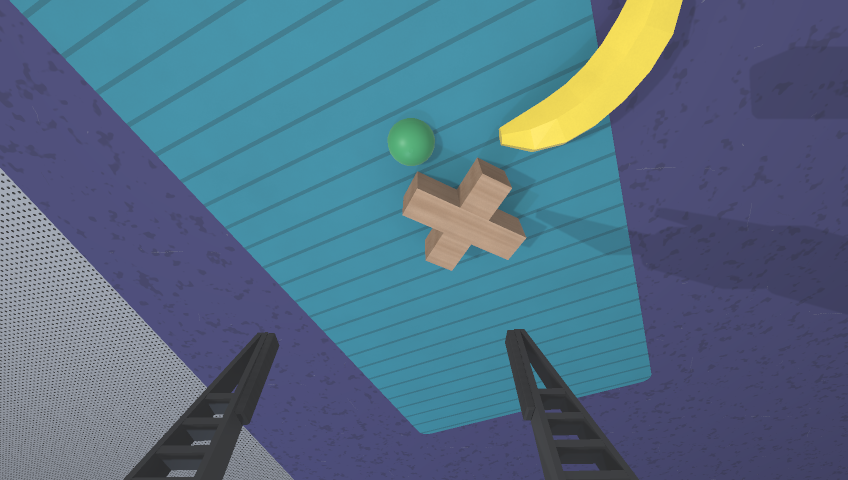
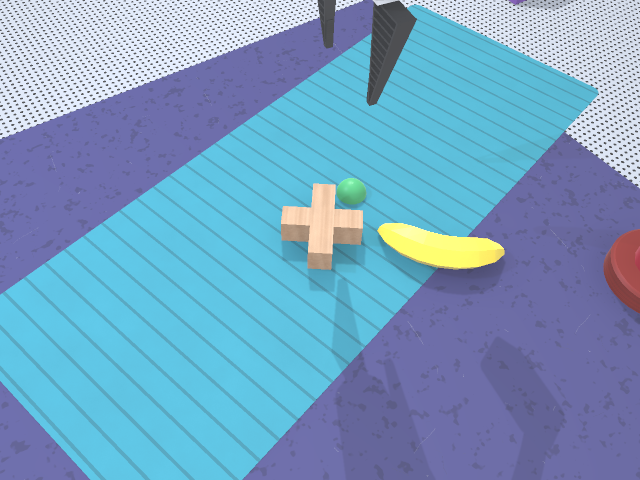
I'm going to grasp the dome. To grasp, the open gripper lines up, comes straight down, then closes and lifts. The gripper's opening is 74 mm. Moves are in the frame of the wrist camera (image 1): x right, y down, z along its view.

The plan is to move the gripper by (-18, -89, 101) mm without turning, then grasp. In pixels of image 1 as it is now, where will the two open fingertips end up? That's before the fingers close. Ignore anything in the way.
(315, 146) and (437, 144)

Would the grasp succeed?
No
